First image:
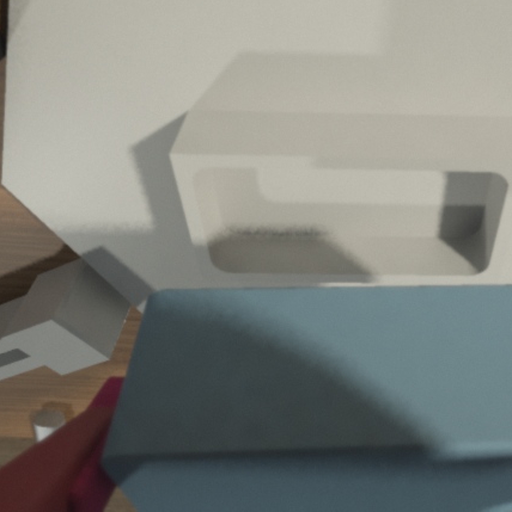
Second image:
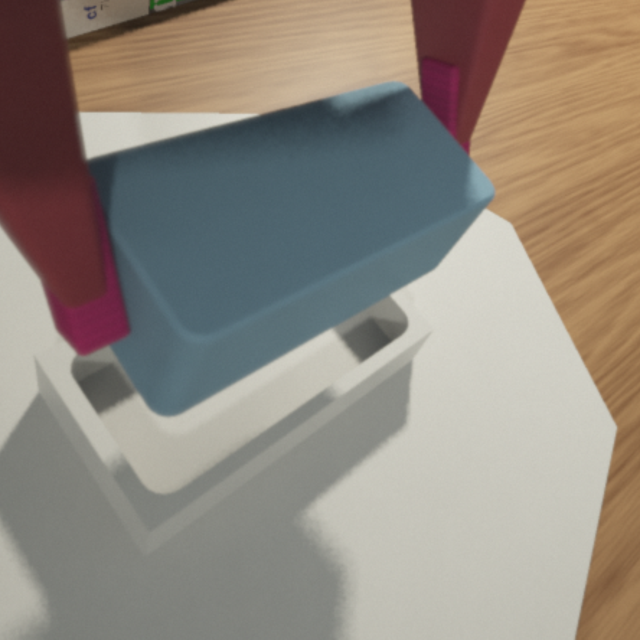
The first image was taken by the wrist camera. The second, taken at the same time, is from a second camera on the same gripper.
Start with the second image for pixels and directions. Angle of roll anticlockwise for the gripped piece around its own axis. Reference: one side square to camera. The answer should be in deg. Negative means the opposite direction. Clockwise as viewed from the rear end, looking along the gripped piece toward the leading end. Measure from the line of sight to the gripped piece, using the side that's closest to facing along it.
-34
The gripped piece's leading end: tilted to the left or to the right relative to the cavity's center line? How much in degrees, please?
Left, 5°
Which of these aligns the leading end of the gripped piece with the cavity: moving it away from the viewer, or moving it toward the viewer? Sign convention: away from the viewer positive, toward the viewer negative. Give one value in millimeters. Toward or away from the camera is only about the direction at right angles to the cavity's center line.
0.0
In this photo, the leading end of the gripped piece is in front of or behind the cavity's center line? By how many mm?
0.0 mm
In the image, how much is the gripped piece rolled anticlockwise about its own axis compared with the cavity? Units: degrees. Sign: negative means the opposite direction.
-1
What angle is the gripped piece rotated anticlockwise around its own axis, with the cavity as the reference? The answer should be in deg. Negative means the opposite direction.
-1
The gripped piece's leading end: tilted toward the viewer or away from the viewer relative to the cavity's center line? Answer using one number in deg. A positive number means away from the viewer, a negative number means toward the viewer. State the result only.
+1
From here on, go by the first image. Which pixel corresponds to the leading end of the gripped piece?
[342, 332]
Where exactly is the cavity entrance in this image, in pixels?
[351, 226]
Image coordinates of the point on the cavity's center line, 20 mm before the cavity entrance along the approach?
[348, 308]
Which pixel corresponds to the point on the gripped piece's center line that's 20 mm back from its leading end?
[344, 462]
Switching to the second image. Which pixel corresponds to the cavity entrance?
[260, 340]
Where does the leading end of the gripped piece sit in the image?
[278, 264]
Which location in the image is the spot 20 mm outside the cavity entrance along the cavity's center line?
[279, 284]
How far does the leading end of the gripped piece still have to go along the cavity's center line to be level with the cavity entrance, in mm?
25.5 mm
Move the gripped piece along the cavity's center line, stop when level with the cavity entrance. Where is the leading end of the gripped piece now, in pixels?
[253, 338]
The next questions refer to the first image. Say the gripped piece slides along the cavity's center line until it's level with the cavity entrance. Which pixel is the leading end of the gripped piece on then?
[347, 223]
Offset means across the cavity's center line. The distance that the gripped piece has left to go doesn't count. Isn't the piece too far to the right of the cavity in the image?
No
